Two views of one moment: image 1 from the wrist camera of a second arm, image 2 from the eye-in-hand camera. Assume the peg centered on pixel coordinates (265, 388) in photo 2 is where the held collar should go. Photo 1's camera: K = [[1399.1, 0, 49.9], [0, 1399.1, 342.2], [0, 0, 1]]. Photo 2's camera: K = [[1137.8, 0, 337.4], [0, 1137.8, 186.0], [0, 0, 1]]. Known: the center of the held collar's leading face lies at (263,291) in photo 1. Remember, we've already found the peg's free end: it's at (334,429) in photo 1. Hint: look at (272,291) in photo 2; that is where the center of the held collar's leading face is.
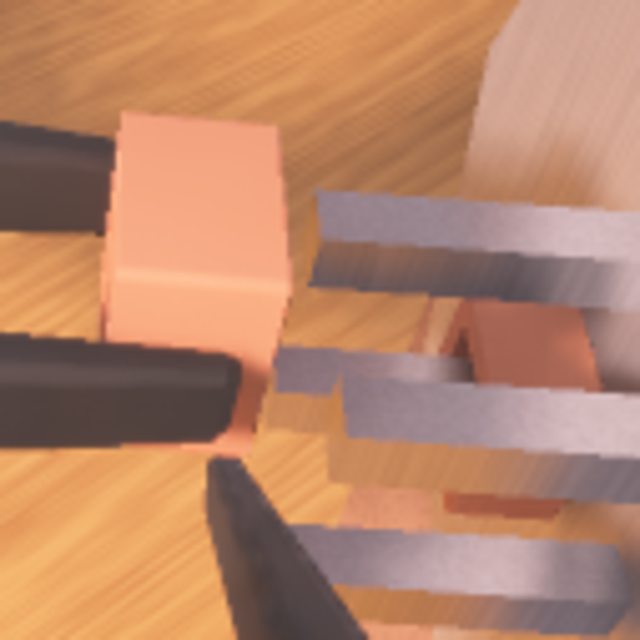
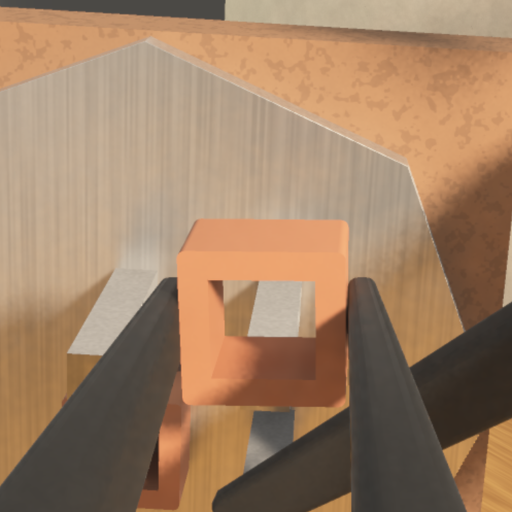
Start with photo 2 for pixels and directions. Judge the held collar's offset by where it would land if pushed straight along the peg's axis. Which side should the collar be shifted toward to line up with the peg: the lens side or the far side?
the far side
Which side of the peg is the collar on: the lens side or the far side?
the lens side
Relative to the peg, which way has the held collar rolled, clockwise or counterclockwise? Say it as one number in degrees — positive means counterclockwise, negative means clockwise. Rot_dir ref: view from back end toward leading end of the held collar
3
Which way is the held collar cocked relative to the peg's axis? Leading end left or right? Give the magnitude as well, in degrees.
right, 1°
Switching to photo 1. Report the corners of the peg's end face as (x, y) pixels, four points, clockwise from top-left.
(338,375), (346,437), (329,484), (322,422)
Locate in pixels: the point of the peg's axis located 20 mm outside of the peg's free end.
(158,417)
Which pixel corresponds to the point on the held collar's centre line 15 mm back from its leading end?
(114,279)
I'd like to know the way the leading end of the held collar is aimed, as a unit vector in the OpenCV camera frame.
[1.00, 0.09, 0.01]
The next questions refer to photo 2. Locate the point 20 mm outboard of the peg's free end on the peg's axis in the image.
(257,444)
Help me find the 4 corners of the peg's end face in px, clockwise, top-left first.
(241,363), (292,366), (289,412), (239,409)
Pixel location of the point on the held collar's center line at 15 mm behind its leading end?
(262,328)
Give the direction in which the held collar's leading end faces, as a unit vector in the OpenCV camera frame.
[0.03, -0.27, 0.96]
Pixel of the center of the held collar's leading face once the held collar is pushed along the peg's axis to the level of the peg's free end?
(276,265)
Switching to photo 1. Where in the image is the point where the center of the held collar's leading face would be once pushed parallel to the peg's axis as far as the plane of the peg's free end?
(384,300)
